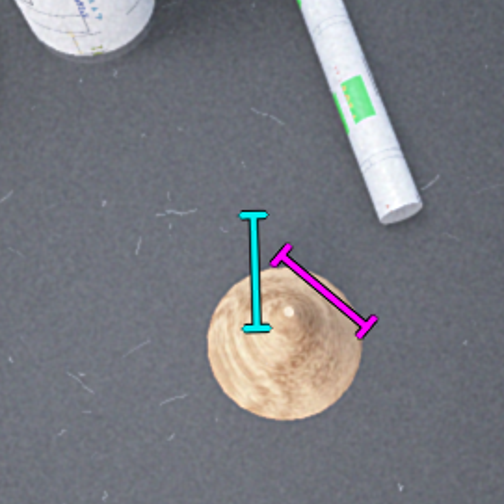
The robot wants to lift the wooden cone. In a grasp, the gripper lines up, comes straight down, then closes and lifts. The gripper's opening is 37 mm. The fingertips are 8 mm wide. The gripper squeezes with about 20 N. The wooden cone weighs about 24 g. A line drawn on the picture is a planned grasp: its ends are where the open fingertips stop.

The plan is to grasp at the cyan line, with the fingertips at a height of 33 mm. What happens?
A finger hits the wooden cone on the way in.
